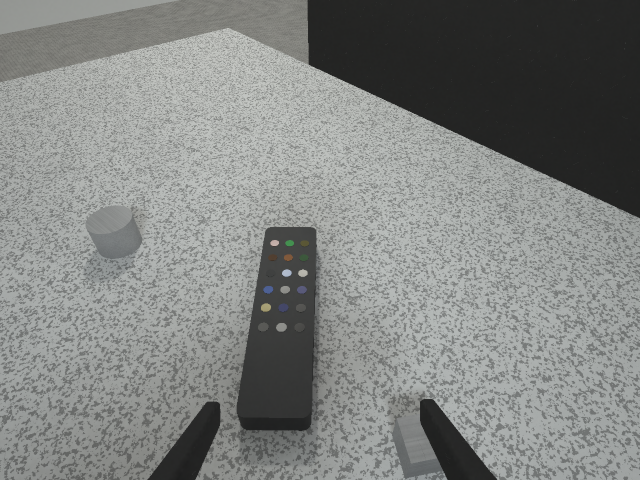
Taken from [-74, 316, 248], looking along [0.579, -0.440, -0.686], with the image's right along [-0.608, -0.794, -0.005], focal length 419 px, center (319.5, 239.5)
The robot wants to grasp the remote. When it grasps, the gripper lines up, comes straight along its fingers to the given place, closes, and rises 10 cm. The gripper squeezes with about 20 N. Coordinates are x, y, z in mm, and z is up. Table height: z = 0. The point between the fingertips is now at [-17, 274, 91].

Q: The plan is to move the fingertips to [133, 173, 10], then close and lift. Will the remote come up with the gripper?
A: Yes.

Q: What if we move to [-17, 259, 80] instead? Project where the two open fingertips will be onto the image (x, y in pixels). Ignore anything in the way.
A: [256, 403] and [440, 401]

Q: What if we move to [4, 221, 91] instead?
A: [300, 310] and [464, 308]

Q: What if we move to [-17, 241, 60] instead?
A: [295, 399] and [458, 397]

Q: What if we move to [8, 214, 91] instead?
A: [307, 296] and [466, 294]

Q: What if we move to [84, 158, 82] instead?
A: [308, 193] and [424, 192]

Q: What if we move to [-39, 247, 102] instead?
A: [312, 402] and [522, 399]
